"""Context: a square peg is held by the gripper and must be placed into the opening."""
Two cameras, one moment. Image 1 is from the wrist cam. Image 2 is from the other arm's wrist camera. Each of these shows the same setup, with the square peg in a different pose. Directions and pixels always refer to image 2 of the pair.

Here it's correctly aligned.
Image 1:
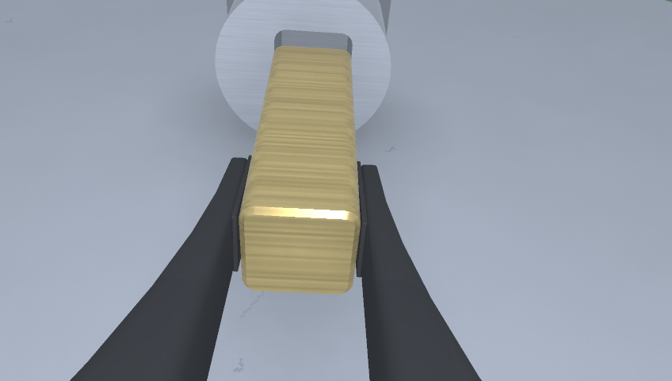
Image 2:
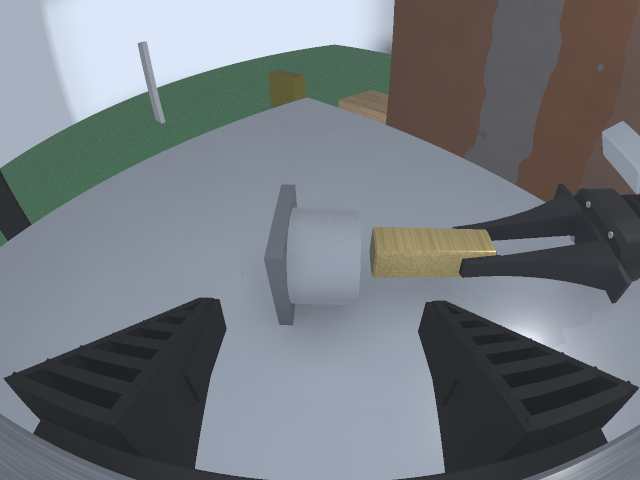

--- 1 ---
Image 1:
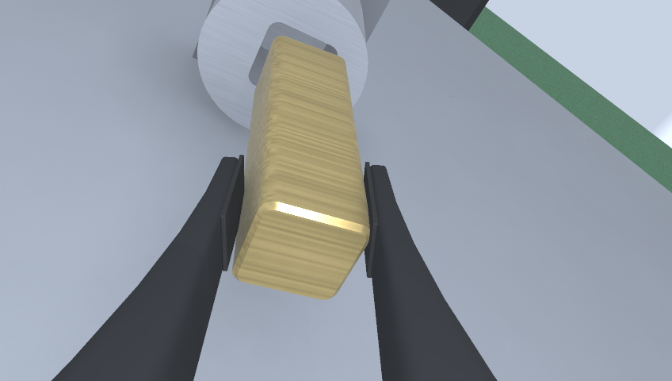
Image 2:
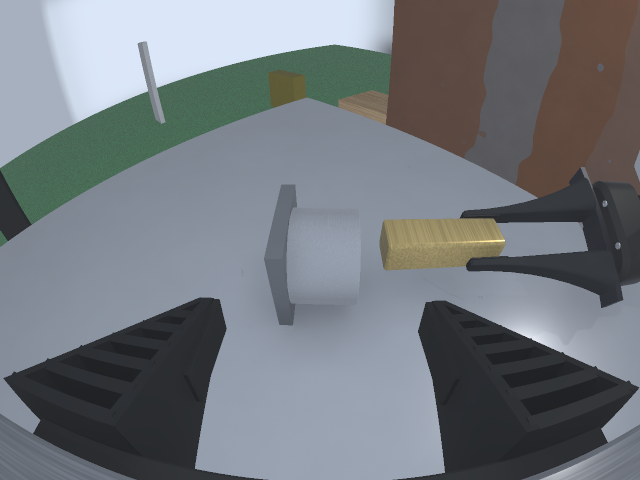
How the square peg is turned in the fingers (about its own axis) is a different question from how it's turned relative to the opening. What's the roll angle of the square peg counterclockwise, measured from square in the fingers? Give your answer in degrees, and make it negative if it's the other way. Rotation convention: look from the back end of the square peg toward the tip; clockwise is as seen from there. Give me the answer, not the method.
-19
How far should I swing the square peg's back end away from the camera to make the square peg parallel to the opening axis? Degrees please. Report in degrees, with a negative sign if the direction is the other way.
-2
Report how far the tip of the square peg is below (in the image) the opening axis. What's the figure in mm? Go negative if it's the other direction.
-4.5
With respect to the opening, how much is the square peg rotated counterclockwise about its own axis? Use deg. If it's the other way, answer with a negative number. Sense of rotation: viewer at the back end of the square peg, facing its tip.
4
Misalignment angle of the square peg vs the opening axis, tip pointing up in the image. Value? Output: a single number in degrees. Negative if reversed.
-2
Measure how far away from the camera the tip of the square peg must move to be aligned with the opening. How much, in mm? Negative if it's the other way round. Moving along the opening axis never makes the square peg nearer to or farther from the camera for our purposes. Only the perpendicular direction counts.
2.5
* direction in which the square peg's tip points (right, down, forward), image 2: [-1.00, 0.03, 0.00]

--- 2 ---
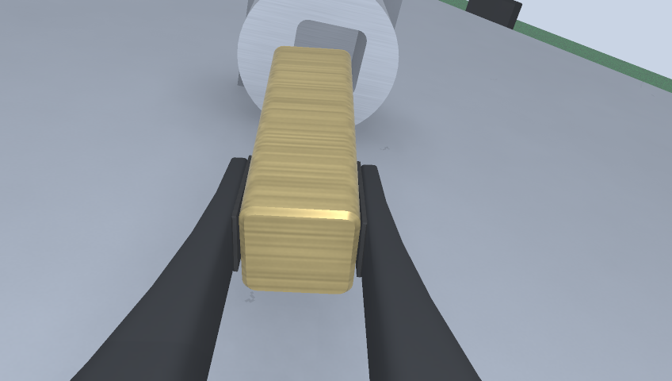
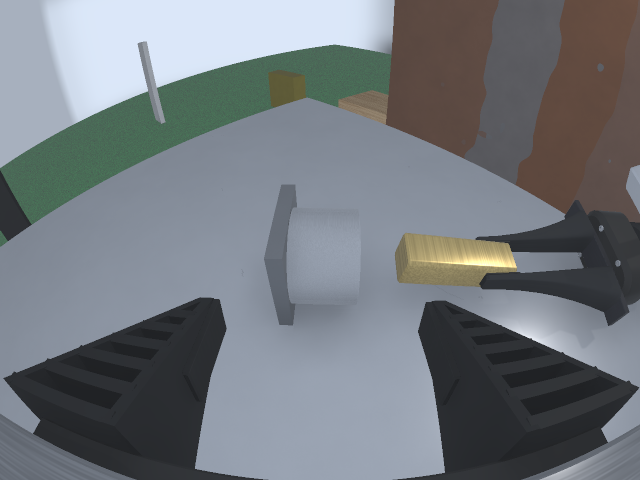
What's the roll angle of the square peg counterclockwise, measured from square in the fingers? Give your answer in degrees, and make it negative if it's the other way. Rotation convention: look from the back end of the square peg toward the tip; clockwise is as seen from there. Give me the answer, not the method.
0
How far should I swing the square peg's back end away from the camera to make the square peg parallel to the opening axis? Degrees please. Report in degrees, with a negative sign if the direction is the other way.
-5
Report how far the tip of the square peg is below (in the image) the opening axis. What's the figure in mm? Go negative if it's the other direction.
3.5
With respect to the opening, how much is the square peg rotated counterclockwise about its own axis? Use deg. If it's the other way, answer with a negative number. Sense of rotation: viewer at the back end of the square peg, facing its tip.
8
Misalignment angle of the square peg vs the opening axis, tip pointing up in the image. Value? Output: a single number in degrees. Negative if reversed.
4
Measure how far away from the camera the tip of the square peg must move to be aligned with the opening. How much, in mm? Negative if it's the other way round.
4.3
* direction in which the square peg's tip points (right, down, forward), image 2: [-1.00, -0.09, -0.03]

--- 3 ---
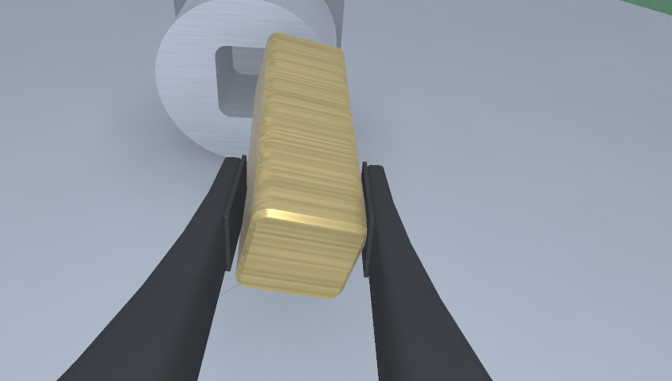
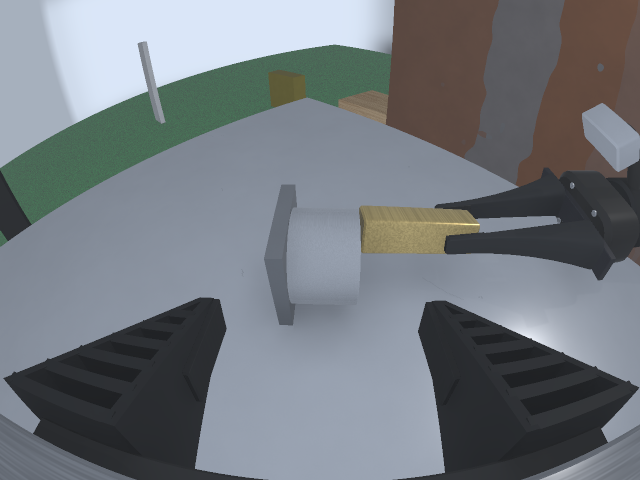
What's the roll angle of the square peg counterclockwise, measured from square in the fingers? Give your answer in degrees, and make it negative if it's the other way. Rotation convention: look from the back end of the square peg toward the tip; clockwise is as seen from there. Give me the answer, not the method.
-13
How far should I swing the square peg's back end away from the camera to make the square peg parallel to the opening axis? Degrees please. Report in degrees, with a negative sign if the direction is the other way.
-5
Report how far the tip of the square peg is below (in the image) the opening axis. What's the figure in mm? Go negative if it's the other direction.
-14.8
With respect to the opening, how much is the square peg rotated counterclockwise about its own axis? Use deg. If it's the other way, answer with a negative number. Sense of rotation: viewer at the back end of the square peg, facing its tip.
-13
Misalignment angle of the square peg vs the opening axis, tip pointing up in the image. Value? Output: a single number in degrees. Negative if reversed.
0
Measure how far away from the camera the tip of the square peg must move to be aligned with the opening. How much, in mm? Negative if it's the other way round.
-5.7
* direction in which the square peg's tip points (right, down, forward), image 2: [-1.00, -0.02, -0.04]

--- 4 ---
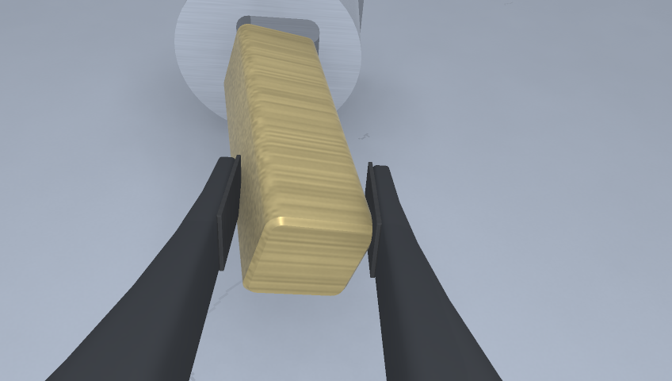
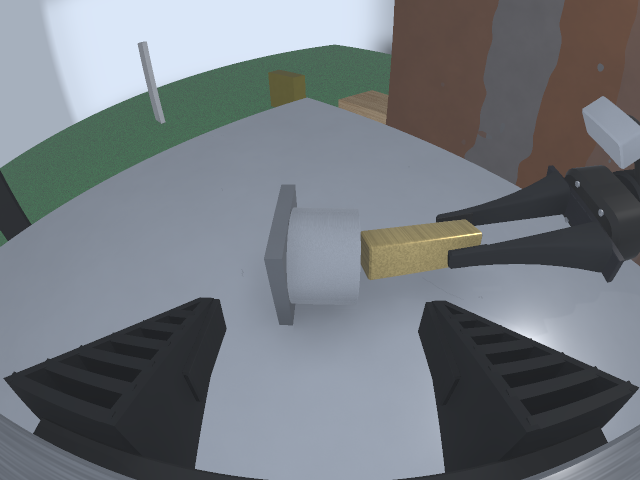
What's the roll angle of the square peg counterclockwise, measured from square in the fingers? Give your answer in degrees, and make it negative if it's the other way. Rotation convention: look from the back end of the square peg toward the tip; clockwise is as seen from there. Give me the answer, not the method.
-16
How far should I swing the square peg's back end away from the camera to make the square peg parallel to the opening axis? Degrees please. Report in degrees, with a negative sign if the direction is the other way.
-9
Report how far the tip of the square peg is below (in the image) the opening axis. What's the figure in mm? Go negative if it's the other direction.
2.3
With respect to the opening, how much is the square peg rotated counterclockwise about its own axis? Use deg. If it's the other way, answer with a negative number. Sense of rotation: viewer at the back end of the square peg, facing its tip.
-16
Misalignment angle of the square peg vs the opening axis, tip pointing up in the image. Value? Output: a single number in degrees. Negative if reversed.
-8
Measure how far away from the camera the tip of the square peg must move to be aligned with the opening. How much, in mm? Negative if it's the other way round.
1.6
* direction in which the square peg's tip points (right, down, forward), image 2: [-0.99, 0.12, -0.11]

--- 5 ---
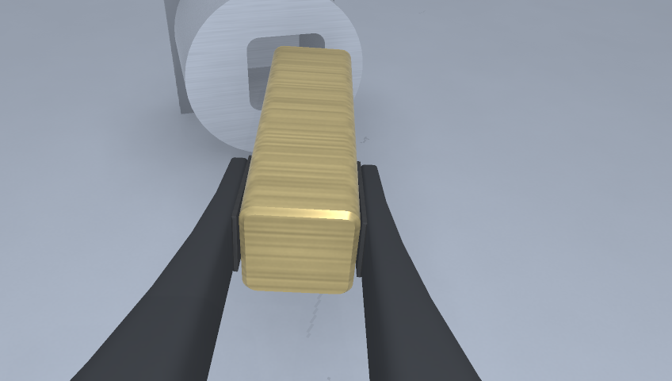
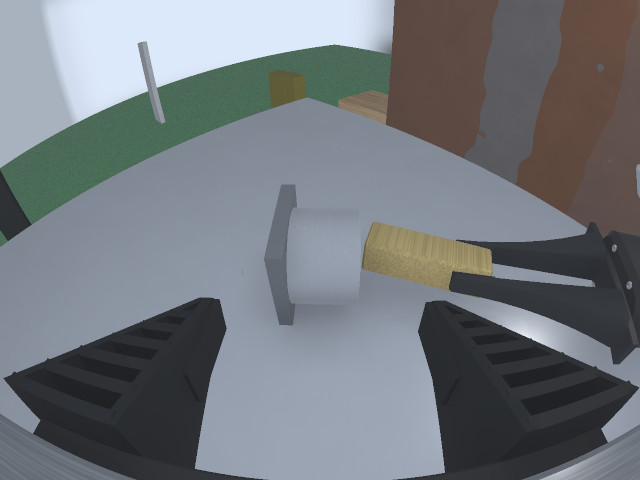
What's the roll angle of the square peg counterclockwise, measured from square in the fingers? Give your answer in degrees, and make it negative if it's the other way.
0
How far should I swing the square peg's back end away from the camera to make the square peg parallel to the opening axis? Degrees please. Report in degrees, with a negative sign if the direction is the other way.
13
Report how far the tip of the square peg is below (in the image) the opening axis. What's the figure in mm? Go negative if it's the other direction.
-4.4
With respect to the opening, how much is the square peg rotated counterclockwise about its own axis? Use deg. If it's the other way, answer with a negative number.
-1
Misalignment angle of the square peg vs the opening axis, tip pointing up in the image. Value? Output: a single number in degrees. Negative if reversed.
13
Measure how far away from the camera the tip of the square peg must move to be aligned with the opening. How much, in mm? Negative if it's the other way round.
-4.8
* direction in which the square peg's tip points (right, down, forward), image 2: [-0.94, -0.23, 0.26]
